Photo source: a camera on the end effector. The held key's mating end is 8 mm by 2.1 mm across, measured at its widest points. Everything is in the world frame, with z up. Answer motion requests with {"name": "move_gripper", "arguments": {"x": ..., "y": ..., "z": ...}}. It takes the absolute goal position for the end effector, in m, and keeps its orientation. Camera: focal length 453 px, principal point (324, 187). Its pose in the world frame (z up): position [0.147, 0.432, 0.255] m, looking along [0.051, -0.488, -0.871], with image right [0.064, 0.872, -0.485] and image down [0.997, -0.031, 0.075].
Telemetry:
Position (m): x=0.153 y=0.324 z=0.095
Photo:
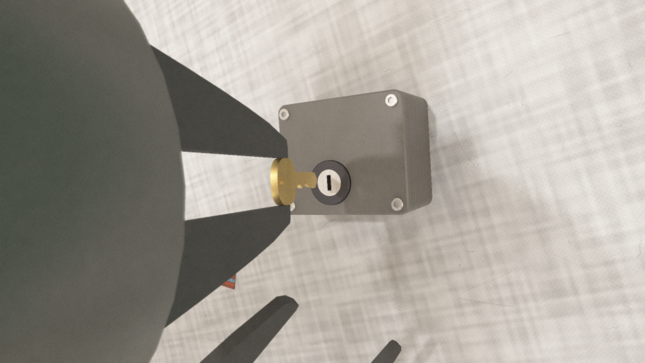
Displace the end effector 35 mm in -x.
{"name": "move_gripper", "arguments": {"x": 0.118, "y": 0.324, "z": 0.095}}

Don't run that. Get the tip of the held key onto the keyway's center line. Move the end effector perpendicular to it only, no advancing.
{"name": "move_gripper", "arguments": {"x": 0.155, "y": 0.325, "z": 0.095}}
